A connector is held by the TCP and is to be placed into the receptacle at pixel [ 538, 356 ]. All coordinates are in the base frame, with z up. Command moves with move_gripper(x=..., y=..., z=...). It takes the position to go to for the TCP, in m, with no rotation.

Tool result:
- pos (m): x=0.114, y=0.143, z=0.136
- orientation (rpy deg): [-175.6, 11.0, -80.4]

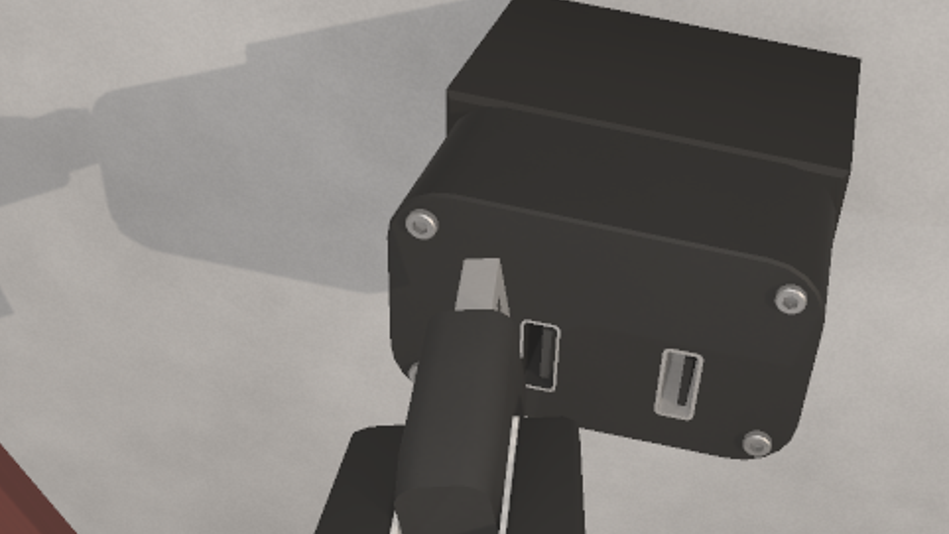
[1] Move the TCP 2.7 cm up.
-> move_gripper(x=0.114, y=0.143, z=0.163)
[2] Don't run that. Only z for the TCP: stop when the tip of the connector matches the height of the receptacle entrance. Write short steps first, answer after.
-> Now at x=0.114, y=0.143, z=0.136
Move by x=0.000, y=0.000, z=-0.015
x: 0.114 + 0.000 = 0.114
y: 0.143 + 0.000 = 0.143
z: 0.136 - 0.015 = 0.121
=> move_gripper(x=0.114, y=0.143, z=0.121)
